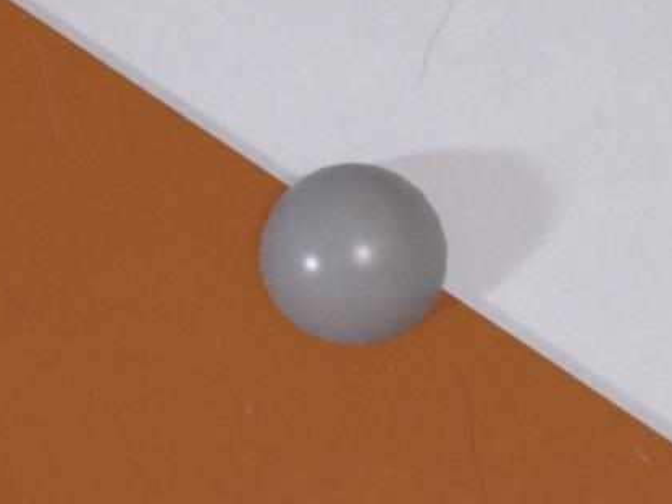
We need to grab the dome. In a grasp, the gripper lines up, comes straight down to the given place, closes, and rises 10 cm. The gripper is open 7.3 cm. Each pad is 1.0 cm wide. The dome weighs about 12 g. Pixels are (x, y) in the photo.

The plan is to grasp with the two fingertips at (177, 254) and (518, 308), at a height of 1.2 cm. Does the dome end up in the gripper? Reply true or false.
false
